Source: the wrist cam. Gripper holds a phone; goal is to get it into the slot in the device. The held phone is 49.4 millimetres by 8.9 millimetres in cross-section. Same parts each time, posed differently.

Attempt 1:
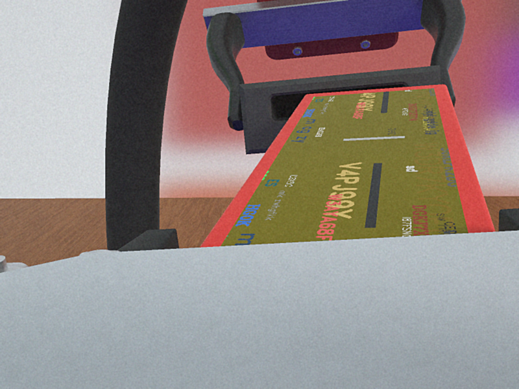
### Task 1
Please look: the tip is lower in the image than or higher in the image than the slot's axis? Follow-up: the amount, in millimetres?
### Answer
0.8 mm higher
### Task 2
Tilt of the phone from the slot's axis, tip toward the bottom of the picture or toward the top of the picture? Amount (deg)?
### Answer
12.3 deg up
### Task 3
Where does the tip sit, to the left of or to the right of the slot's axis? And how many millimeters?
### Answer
12.4 mm right
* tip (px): (373, 101)
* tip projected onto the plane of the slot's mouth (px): (371, 100)

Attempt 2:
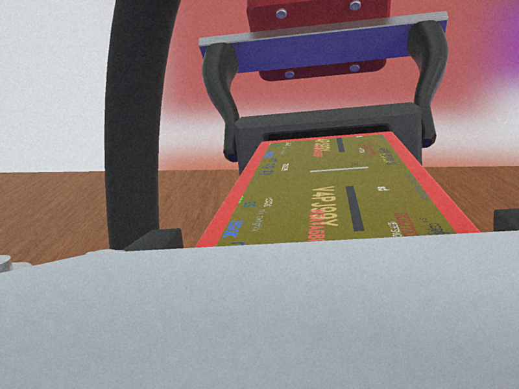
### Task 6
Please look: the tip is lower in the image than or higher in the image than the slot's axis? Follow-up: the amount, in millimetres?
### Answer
0.0 mm
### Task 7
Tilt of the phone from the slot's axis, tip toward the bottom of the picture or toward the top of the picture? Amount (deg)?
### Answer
0.0 deg
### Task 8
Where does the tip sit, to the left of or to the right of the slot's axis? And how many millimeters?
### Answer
0.0 mm
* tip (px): (326, 148)
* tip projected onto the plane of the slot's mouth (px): (325, 142)

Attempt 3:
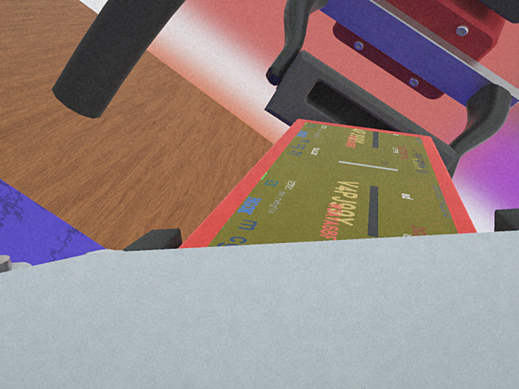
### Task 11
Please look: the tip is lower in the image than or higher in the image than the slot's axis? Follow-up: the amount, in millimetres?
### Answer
3.1 mm lower
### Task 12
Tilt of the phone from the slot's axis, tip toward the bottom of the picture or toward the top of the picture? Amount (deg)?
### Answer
1.3 deg up
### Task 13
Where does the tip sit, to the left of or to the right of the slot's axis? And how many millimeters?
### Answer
1.9 mm left
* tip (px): (360, 139)
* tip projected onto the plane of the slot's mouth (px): (359, 133)

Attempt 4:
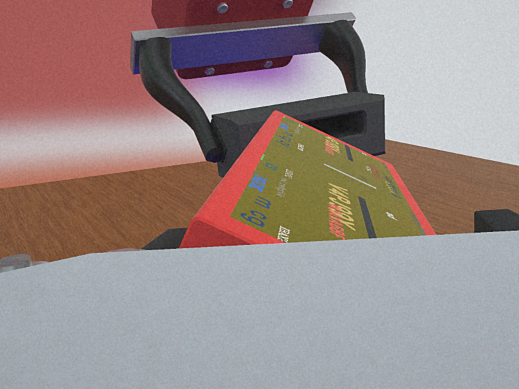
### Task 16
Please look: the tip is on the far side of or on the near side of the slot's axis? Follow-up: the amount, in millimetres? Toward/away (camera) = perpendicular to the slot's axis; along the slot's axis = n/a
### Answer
7.4 mm to the near side
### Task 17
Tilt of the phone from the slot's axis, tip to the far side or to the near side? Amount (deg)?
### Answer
31.0 deg to the far side
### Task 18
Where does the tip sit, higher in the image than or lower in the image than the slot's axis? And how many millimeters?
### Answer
4.9 mm lower
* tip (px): (328, 148)
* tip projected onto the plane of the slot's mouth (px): (298, 139)

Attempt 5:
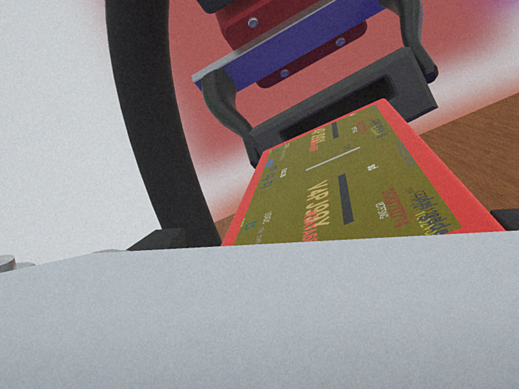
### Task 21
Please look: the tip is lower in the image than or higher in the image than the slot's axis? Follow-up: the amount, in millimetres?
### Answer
4.9 mm lower
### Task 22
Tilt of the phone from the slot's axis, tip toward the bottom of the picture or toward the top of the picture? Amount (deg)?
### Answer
2.3 deg up
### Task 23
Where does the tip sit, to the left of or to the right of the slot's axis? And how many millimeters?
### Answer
4.3 mm left
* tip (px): (326, 136)
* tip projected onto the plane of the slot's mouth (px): (325, 127)

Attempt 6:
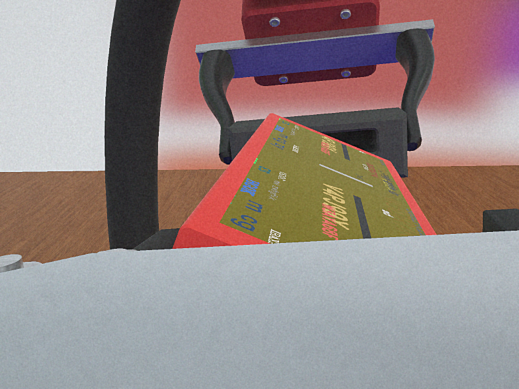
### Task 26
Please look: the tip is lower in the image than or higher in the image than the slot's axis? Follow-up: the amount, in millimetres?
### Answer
3.5 mm higher
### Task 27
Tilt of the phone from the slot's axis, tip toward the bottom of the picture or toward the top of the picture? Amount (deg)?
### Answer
0.0 deg
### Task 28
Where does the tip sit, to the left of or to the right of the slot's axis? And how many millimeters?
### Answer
3.9 mm right
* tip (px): (326, 147)
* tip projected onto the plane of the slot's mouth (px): (325, 137)

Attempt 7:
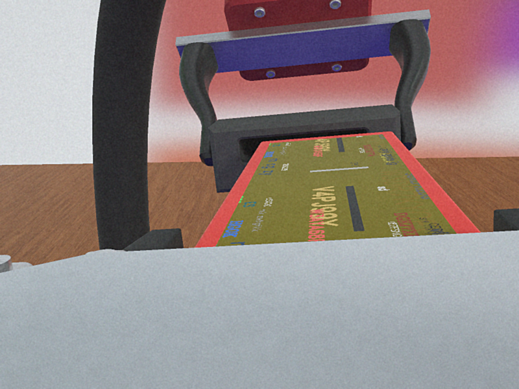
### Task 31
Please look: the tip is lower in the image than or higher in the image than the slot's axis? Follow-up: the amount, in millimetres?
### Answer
0.9 mm higher
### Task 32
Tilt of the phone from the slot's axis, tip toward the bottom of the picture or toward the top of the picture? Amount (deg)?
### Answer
1.0 deg down
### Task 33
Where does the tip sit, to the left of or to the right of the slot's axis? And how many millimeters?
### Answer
8.9 mm right
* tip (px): (326, 148)
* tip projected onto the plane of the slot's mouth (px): (325, 144)

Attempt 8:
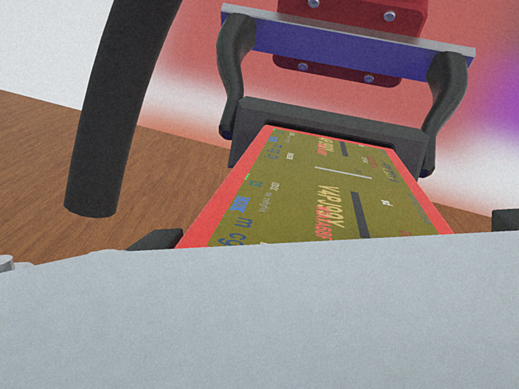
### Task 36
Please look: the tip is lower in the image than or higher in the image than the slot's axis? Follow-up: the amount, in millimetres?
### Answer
0.1 mm lower
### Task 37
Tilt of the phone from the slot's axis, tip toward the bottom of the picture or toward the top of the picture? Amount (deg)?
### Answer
0.0 deg
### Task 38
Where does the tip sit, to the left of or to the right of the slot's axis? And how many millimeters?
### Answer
0.1 mm left
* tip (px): (326, 148)
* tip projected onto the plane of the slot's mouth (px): (326, 145)
